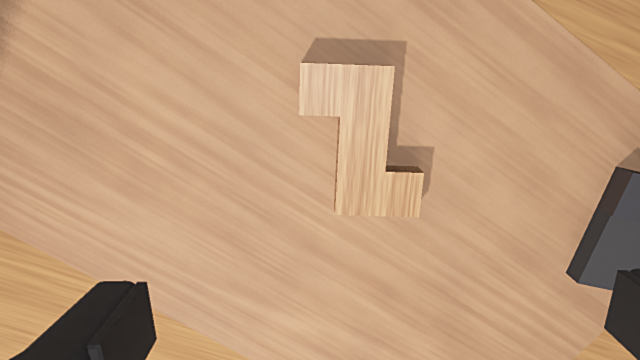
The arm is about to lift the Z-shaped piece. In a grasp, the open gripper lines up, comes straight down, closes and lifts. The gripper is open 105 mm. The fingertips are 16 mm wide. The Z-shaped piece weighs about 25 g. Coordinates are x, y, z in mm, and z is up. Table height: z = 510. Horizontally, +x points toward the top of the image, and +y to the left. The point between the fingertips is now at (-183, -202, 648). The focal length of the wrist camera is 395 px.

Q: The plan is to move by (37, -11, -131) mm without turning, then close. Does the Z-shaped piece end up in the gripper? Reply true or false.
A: true

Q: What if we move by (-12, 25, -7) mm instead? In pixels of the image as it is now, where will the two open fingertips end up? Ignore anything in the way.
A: (70, 333) and (482, 322)

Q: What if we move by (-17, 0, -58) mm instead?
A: (217, 254) and (491, 248)

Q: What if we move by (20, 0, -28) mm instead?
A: (184, 188) and (554, 180)

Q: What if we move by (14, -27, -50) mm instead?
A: (285, 183) and (592, 176)
